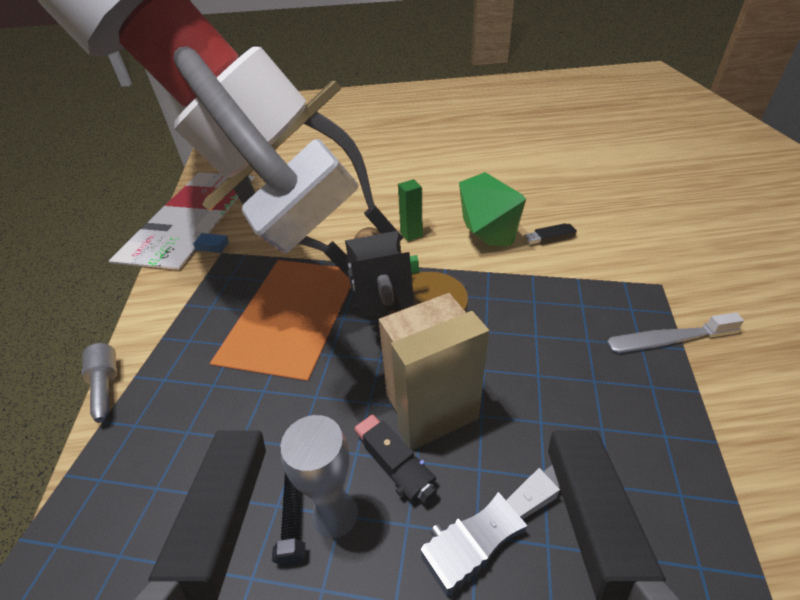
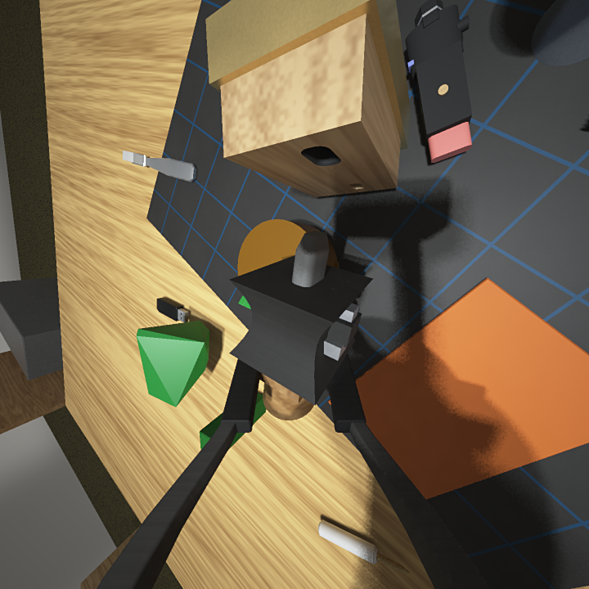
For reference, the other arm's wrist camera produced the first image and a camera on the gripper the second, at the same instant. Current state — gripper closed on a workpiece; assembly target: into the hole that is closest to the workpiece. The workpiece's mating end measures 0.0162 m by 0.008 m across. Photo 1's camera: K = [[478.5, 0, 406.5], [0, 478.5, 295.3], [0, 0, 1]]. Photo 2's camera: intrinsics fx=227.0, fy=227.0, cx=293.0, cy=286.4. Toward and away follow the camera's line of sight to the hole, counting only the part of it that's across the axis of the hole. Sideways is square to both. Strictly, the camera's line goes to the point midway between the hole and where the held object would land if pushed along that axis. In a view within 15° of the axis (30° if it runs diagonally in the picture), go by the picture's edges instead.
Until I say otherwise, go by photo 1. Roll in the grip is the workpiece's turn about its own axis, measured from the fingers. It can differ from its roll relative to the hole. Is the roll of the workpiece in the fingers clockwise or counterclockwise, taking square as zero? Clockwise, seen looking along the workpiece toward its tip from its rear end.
Counterclockwise

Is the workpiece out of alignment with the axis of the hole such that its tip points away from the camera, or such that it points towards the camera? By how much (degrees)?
Towards, 13 degrees

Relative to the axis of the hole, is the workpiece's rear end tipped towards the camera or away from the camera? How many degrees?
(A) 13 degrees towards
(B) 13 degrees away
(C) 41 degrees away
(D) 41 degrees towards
B

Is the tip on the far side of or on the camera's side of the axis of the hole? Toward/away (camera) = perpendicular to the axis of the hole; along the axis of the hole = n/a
Camera's side

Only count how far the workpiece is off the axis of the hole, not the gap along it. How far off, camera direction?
3.0 mm too close to the camera.

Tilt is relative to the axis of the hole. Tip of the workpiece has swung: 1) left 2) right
1

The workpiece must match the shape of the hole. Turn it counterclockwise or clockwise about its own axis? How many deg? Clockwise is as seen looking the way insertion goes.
0 degrees

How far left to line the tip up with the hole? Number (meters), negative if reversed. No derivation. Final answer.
0.0014

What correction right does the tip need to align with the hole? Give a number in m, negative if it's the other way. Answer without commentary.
-0.0014
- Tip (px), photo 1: (388, 299)
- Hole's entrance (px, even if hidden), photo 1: (406, 328)
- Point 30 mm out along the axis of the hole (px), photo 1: (386, 299)
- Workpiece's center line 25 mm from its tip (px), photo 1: (382, 279)
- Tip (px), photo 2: (315, 233)
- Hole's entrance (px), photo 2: (321, 157)
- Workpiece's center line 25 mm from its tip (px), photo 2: (305, 296)
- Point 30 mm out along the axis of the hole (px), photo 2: (319, 245)
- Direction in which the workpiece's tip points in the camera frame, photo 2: [0.12, -0.90, -0.42]
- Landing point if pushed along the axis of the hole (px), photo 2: (317, 154)
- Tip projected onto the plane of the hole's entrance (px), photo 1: (406, 324)

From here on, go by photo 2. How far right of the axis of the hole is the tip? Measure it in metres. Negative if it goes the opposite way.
-0.0015
